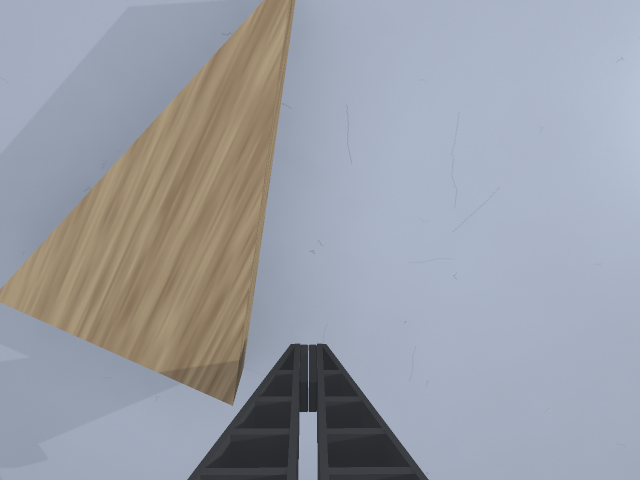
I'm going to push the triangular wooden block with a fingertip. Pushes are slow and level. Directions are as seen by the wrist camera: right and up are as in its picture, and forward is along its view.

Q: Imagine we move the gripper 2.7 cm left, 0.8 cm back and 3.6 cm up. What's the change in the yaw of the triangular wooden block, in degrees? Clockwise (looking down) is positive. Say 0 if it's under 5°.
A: 0

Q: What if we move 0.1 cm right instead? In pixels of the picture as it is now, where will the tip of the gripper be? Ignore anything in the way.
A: [310, 359]
